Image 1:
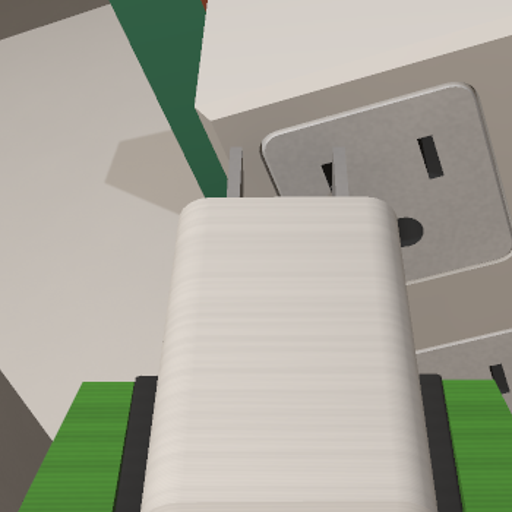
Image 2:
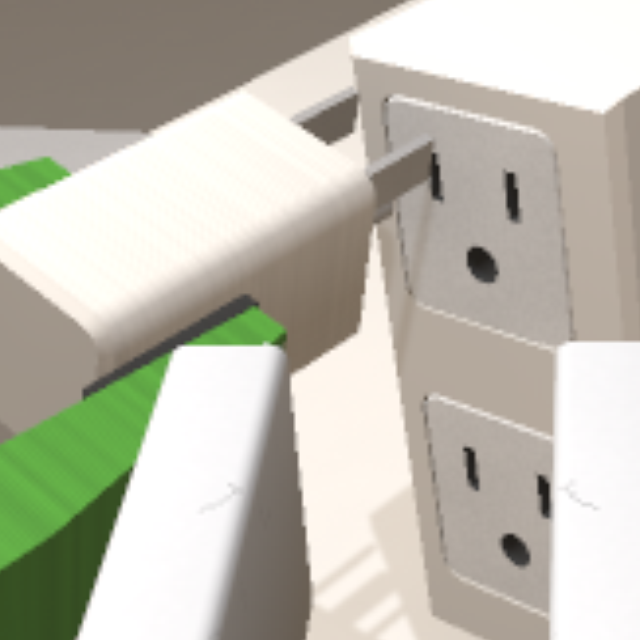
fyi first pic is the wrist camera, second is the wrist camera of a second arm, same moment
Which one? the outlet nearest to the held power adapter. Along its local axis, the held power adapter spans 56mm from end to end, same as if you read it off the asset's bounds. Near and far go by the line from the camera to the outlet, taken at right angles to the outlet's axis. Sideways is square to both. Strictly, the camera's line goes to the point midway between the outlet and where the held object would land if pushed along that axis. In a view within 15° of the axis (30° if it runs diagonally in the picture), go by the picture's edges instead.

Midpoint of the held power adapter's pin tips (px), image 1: (287, 197)
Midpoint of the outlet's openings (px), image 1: (393, 199)
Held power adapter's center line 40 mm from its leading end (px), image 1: (288, 454)
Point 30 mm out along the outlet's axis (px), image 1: (418, 372)
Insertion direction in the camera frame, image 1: [-0.01, -0.59, 0.81]
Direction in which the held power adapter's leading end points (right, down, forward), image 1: [-0.01, -0.60, 0.80]
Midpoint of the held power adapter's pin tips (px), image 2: (387, 163)
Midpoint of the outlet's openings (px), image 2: (477, 223)
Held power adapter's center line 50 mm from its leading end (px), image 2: (71, 342)
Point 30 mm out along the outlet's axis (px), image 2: (306, 330)
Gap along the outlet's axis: 1.9 mm
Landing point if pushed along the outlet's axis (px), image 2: (397, 158)
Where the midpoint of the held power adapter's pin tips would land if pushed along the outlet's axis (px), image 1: (287, 188)
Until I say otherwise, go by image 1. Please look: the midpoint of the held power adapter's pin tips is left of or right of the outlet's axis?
Left
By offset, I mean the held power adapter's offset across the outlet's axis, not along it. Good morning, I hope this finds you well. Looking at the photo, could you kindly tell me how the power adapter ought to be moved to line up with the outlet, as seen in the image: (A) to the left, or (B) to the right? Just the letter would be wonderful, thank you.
B
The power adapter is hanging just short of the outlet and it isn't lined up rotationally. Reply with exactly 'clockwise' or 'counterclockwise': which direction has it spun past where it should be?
clockwise
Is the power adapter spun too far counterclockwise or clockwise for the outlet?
Clockwise
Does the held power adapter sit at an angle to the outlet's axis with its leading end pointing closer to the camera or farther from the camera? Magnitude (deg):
Closer, 0.5 degrees
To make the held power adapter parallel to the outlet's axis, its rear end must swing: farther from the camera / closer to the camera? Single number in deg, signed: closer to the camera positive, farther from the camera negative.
+0.5
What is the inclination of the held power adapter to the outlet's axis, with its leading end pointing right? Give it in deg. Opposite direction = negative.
+0.3
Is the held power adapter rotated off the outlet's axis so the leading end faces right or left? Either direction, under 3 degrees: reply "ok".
ok
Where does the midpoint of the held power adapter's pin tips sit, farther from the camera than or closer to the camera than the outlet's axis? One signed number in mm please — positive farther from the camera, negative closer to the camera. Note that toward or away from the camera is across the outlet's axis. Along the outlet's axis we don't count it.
-3.3
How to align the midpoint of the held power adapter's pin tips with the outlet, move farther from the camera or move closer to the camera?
Farther
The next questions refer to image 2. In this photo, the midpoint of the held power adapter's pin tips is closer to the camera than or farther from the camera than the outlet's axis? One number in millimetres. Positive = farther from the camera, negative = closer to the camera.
+6.9
